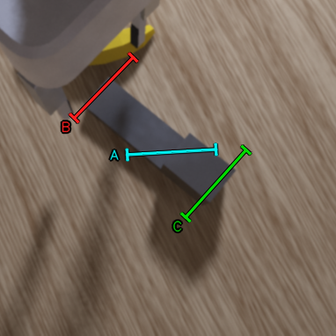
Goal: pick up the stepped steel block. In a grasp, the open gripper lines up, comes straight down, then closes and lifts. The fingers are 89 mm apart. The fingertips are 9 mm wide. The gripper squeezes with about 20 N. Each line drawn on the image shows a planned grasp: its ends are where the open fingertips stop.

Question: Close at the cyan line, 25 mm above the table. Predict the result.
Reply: It slips out as the fingers close.
